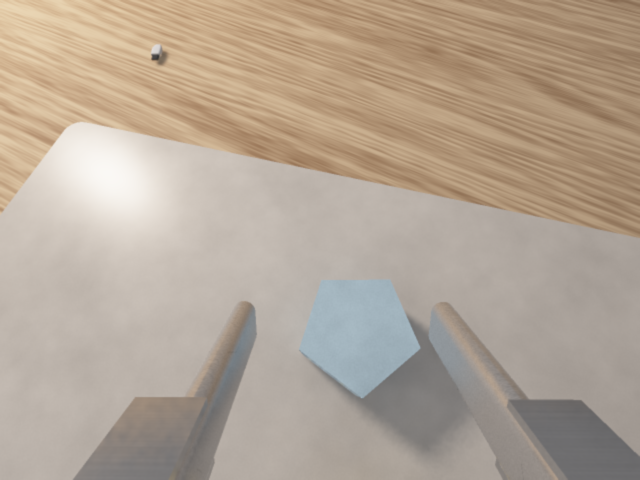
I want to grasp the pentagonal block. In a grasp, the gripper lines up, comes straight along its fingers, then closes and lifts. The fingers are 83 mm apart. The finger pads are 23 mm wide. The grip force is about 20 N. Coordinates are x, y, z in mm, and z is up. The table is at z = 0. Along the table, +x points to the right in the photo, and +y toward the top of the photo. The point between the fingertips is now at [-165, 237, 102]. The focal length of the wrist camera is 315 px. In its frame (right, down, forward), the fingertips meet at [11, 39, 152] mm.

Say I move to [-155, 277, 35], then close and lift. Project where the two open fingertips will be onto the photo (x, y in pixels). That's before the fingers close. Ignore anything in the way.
[291, 281] and [404, 281]

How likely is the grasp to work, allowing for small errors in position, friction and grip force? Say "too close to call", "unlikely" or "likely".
likely

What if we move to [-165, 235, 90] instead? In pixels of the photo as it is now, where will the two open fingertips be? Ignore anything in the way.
[260, 328] and [420, 329]

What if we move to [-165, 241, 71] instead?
[267, 321] and [410, 322]
